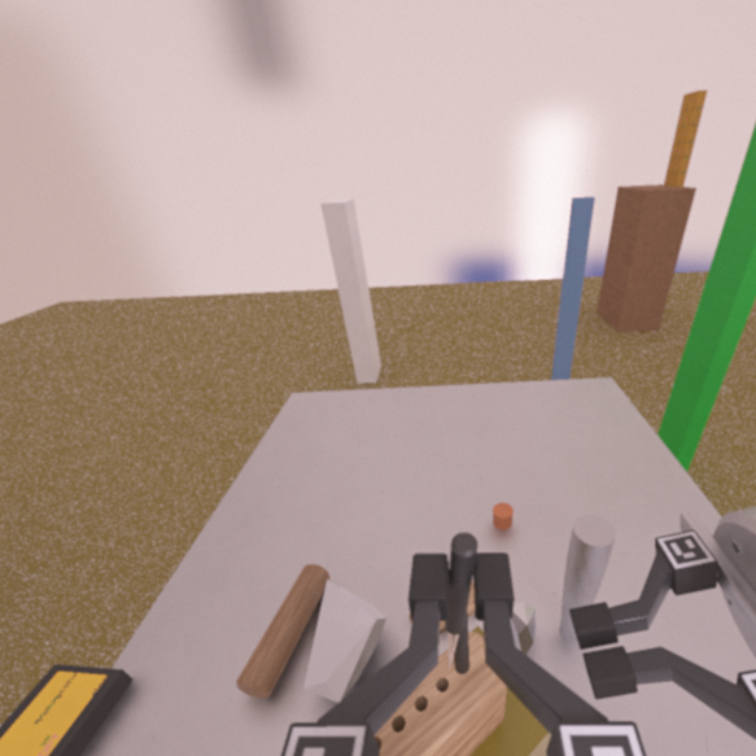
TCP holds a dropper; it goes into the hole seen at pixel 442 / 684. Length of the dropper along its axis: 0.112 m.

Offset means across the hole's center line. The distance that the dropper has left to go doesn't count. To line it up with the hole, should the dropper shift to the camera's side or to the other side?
the camera's side
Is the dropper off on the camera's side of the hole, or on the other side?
the other side
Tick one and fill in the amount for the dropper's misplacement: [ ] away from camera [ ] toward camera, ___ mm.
Away from camera, 2.3 mm
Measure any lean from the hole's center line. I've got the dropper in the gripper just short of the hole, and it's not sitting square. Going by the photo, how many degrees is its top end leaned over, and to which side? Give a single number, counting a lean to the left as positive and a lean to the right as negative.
-4°
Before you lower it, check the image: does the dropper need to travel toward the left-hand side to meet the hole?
Yes
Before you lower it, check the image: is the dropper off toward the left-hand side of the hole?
No
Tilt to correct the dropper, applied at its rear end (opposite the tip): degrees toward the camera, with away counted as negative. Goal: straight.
-9°
